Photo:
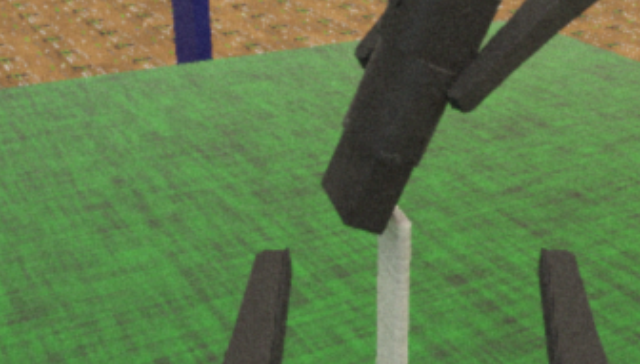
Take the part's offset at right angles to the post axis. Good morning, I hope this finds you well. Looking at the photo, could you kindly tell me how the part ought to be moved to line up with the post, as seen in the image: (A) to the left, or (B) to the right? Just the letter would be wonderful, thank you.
B

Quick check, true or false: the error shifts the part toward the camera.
True

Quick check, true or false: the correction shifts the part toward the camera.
False

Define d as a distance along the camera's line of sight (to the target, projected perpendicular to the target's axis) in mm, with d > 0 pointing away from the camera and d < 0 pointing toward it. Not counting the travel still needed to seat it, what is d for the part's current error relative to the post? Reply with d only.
-4.7

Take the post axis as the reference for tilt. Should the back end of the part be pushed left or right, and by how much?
Left, 23°

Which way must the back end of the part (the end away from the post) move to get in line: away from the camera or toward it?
Toward it

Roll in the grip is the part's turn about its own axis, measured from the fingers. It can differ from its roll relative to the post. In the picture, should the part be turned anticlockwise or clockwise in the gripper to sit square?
anticlockwise

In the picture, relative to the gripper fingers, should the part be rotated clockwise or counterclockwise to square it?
It should be rotated counterclockwise.
